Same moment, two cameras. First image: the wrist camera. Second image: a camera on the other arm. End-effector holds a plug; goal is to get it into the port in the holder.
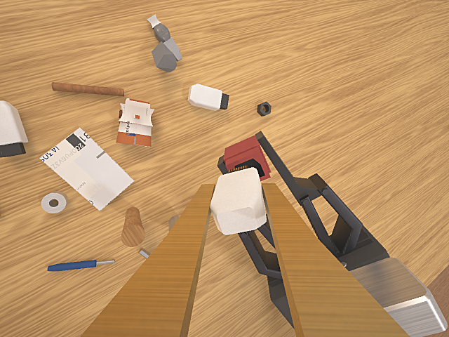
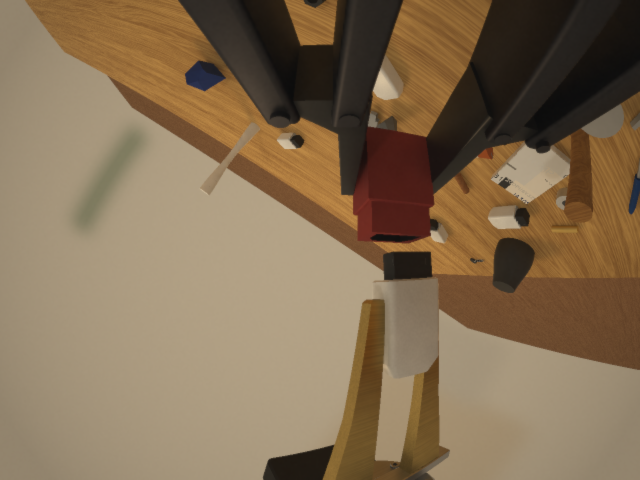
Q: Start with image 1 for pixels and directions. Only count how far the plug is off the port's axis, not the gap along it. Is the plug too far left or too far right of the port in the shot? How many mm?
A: Left, 4.7 mm
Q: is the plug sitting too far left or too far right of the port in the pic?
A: too far left
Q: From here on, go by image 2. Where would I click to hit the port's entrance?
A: [392, 238]
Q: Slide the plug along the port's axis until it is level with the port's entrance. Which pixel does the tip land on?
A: [403, 239]
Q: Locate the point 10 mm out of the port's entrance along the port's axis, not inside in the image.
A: [392, 265]
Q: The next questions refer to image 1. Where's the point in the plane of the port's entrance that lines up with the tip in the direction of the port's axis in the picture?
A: [240, 173]
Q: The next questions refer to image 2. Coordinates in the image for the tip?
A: [403, 253]
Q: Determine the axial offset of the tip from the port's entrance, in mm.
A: 5.4 mm
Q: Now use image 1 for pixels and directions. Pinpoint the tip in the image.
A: [240, 176]
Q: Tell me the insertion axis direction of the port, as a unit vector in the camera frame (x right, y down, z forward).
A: [0.07, -0.33, 0.94]
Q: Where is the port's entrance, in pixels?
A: [248, 171]
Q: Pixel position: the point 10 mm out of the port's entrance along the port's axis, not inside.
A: [249, 177]
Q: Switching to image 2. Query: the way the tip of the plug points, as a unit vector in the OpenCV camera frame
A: [-0.02, -0.99, 0.16]
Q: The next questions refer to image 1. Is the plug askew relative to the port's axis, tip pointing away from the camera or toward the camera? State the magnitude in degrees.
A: toward, 1°
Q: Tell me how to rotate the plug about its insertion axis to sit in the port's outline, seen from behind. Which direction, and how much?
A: Counterclockwise, 7 degrees
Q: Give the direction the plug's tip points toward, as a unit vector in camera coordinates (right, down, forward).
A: [0.12, -0.35, 0.93]
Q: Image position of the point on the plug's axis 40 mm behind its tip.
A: [237, 213]
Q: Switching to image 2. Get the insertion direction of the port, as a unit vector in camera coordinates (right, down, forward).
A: [0.03, -0.99, 0.17]
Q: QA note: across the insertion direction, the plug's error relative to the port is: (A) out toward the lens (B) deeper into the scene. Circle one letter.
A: B
